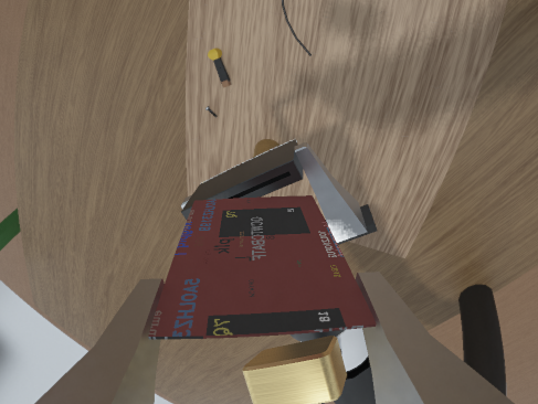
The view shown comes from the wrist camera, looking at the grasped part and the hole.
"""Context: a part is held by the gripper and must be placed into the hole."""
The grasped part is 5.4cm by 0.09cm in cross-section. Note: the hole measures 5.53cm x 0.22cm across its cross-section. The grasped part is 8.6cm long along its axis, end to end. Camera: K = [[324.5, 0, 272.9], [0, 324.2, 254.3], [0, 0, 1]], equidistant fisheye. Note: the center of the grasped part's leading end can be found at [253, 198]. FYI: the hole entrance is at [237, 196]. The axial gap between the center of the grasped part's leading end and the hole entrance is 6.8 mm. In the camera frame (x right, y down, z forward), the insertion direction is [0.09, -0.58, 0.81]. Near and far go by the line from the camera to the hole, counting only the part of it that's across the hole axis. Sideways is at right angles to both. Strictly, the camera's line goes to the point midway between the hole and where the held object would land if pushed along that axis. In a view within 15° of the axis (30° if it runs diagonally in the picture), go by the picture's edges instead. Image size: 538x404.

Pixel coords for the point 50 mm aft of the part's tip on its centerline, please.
[257, 254]

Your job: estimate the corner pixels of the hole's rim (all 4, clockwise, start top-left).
[191, 215], [288, 171], [290, 175], [193, 218]

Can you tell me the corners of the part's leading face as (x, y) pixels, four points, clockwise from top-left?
[197, 200], [309, 195], [309, 197], [197, 202]

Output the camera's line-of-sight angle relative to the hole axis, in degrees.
28 deg

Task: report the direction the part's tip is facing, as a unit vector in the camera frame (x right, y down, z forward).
[-0.08, -0.51, 0.86]

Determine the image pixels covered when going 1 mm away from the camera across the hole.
1.8

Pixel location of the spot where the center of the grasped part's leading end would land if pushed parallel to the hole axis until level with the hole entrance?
[255, 192]

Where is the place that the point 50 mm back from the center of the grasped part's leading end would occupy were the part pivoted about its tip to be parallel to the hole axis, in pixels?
[232, 265]

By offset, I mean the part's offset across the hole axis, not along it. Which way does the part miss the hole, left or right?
right

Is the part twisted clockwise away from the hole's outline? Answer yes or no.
Yes

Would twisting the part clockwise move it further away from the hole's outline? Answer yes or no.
Yes

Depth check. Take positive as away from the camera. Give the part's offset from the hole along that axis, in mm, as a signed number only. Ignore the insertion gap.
-5.3

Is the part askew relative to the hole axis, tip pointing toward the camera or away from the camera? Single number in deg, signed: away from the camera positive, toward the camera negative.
+8

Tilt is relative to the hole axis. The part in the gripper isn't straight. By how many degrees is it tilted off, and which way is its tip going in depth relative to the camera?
8°, tip away from the camera

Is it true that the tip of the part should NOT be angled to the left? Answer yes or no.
yes

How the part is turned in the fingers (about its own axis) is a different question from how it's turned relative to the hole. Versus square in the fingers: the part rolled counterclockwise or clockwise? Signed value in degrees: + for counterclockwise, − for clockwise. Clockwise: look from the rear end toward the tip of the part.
0
